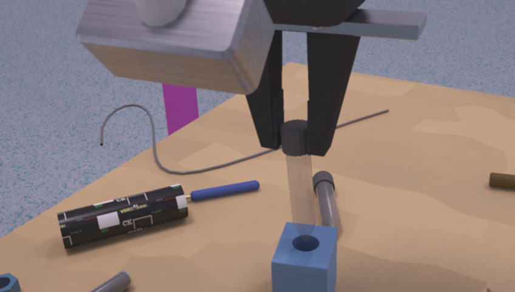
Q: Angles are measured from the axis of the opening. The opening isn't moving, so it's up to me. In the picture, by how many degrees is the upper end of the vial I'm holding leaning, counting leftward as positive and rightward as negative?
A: 4°
